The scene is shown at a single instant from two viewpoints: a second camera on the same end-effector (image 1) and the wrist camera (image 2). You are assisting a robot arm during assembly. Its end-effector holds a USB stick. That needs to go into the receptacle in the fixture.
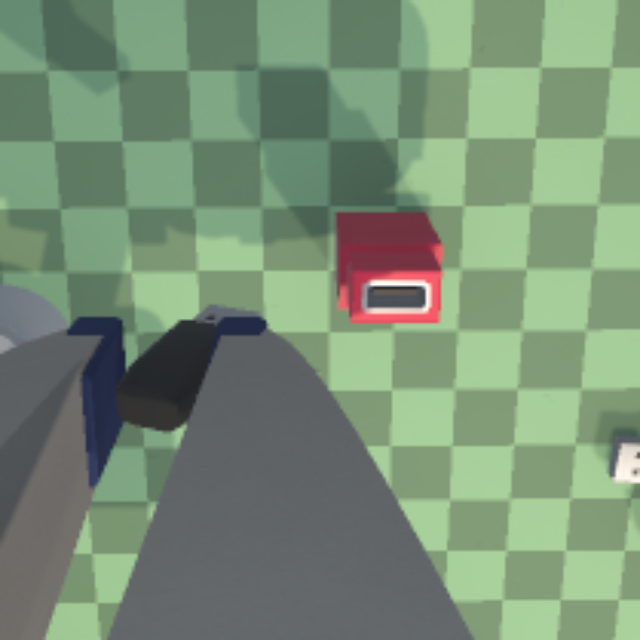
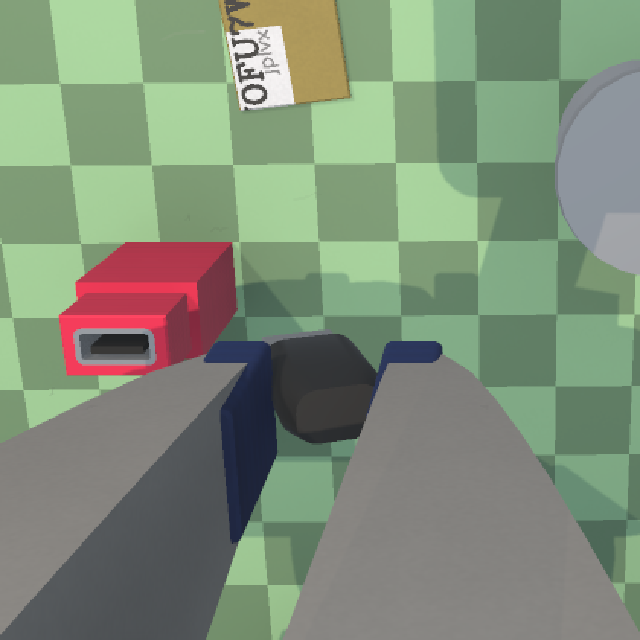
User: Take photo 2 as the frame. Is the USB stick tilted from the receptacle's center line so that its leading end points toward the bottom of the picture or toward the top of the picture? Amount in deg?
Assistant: Down, 5 degrees

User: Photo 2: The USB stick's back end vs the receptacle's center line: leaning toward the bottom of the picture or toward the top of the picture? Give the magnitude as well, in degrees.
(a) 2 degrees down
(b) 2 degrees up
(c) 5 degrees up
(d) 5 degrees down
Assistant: c

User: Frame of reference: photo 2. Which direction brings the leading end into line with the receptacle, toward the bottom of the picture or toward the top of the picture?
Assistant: Down

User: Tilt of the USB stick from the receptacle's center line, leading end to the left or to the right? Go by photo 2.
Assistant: Left

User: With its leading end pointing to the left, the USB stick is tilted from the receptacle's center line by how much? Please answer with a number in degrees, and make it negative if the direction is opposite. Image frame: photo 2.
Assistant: 21
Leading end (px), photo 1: (235, 317)
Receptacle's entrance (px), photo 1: (396, 297)
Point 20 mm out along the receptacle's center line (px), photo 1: (407, 334)
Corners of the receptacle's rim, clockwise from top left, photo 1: (367, 286), (425, 286), (424, 308), (366, 308)
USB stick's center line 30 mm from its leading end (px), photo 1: (163, 391)
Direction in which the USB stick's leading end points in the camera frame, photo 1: [0.35, -0.34, 0.87]
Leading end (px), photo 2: (296, 344)
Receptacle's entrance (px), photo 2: (114, 346)
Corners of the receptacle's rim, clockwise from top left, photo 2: (78, 333), (148, 333), (150, 359), (82, 359)
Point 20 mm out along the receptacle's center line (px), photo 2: (69, 394)
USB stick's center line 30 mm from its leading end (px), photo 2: (331, 400)
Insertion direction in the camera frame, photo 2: [0.00, -0.28, 0.96]
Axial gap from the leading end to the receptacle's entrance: 5.1 mm
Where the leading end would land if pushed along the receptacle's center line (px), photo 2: (302, 334)
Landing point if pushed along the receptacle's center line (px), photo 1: (237, 308)

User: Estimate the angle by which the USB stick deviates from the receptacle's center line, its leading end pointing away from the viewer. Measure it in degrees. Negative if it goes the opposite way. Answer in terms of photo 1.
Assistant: -5

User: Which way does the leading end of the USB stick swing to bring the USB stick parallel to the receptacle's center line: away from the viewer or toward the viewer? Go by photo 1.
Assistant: Away
